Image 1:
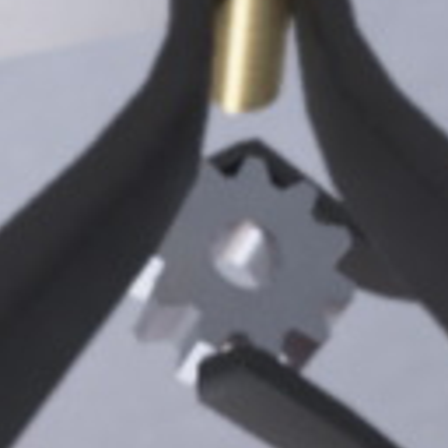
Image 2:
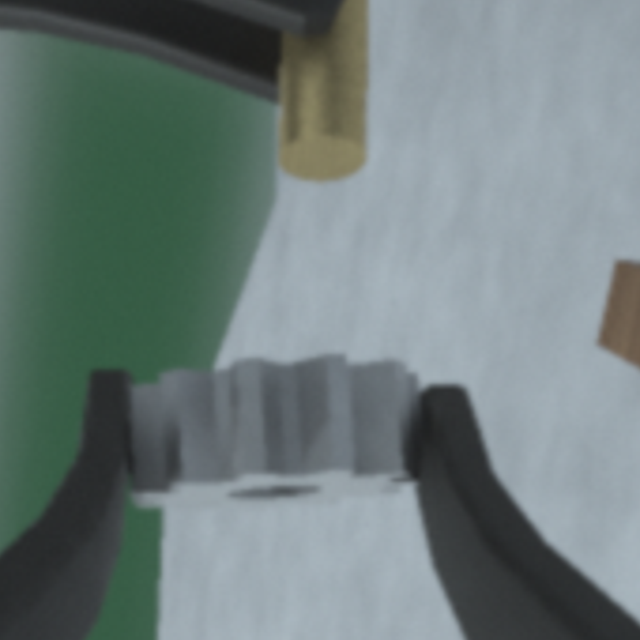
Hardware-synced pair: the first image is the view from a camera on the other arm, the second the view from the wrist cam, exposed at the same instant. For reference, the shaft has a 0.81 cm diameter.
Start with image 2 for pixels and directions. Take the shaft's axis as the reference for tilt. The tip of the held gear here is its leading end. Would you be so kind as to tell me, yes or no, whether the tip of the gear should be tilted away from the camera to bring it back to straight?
Yes

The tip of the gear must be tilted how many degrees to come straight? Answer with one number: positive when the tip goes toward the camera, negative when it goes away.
-13.3°

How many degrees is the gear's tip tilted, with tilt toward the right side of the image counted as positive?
-5.3°

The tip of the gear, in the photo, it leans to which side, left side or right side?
left

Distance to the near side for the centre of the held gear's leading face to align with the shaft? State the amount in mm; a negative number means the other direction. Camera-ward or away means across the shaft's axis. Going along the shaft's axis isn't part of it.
-2
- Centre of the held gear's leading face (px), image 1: (247, 253)
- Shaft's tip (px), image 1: (242, 82)
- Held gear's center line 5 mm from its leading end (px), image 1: (234, 273)
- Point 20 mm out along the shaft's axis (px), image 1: (230, 199)
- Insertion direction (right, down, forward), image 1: [-0.05, -0.64, -0.77]
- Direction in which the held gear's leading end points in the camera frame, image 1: [0.16, -0.53, -0.84]
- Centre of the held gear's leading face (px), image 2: (268, 385)
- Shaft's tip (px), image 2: (322, 159)
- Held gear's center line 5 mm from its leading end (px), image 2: (272, 441)
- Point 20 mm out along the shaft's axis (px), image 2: (317, 355)
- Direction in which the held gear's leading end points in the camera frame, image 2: [-0.04, -0.99, 0.11]
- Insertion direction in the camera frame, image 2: [0.09, -0.94, 0.32]
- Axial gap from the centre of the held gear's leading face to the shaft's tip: 24 mm
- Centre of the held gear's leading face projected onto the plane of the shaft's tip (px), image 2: (276, 145)
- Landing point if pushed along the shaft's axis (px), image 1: (264, 115)
